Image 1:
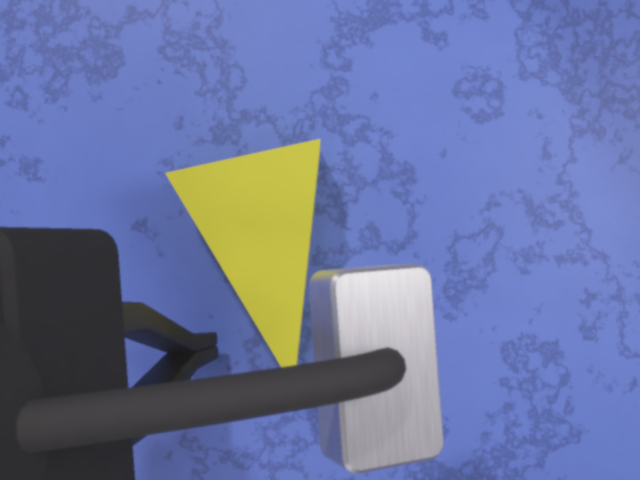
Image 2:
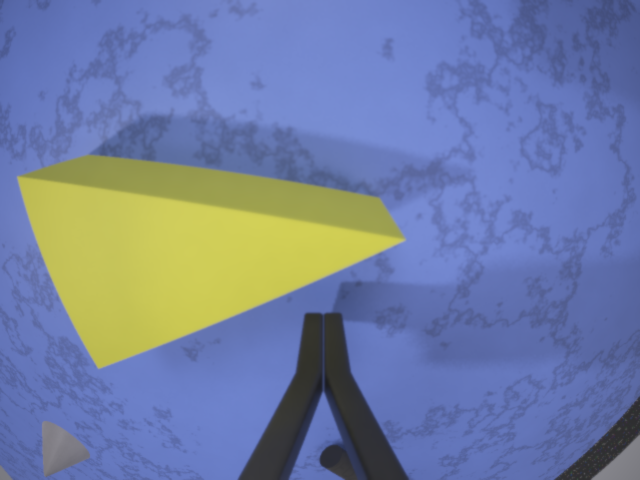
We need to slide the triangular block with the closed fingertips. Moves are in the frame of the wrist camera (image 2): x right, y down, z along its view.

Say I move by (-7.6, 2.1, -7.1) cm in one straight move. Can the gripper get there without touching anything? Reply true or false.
true

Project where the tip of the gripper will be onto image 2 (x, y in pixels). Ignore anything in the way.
(25, 448)
